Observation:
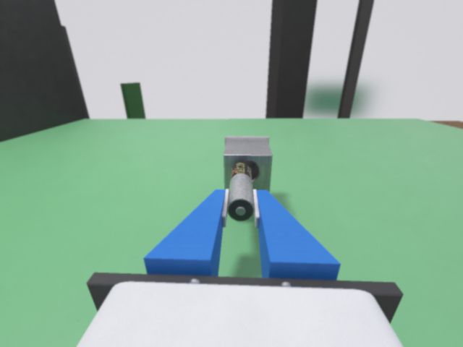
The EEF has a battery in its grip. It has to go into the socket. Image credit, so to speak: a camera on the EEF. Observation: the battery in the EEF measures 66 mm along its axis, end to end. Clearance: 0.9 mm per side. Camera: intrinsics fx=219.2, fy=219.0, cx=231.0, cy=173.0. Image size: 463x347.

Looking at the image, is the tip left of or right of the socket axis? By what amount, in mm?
Left, 6.8 mm
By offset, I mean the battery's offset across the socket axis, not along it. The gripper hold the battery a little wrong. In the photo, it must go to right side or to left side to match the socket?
Right side
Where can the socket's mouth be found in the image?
(248, 171)
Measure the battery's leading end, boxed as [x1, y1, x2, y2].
[231, 162, 250, 180]
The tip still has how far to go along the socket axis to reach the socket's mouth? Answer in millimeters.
2.1 mm
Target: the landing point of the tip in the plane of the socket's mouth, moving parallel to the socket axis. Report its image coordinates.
(241, 170)
